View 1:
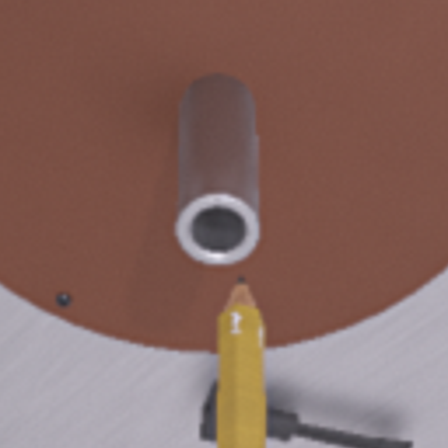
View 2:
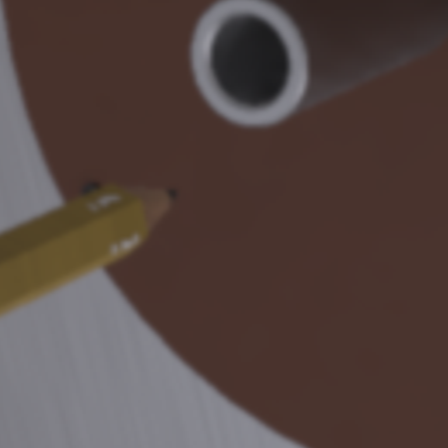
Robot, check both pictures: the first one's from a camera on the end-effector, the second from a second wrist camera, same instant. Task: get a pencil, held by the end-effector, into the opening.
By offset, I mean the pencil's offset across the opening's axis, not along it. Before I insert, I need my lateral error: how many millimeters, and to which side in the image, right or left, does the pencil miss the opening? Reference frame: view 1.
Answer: 4.3 mm, right
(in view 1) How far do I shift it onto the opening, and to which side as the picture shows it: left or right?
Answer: 4.3 mm to the left
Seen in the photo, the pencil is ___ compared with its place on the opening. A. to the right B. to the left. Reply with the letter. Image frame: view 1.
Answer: A
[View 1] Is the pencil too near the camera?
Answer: Yes
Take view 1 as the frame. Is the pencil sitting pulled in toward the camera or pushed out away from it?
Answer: Pulled in toward the camera, 10.2 mm.
